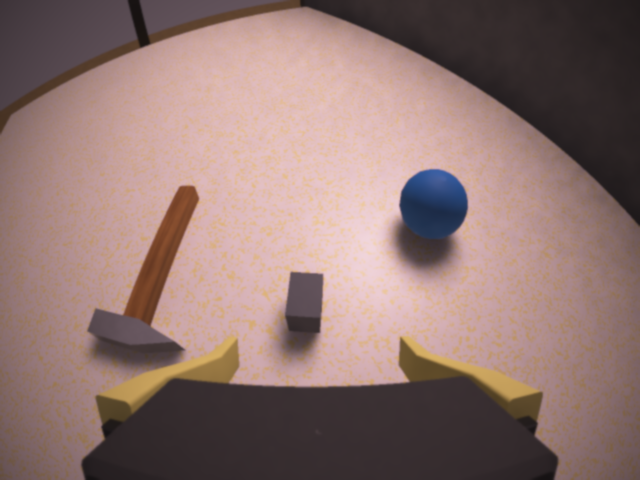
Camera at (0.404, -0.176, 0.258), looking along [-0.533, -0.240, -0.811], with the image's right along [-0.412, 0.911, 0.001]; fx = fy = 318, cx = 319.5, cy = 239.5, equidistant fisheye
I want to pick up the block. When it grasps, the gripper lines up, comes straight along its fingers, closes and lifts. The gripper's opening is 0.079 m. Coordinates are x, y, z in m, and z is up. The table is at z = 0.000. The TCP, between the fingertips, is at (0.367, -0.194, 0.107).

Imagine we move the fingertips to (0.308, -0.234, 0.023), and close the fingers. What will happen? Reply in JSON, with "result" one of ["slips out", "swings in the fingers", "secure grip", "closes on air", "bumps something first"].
{"result": "secure grip"}

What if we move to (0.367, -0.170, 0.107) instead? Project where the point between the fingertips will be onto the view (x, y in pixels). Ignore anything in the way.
(363, 372)

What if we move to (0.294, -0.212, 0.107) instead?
(340, 231)

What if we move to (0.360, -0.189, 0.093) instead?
(332, 352)

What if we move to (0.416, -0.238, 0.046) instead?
(225, 410)
